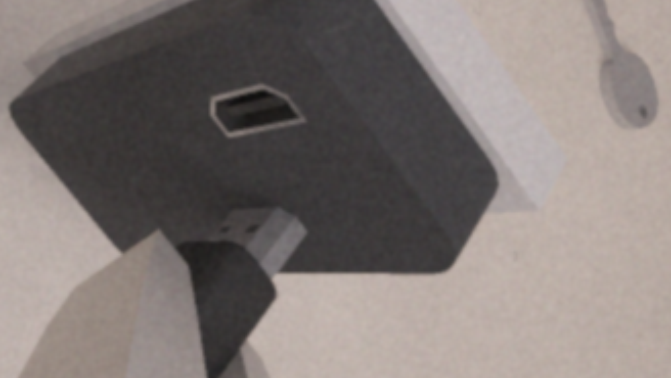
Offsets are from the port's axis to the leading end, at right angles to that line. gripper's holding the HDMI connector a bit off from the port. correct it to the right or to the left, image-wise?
to the left
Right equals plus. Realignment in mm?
-10 mm
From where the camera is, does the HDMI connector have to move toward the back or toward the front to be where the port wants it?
front
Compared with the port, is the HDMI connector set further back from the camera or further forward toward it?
Further back
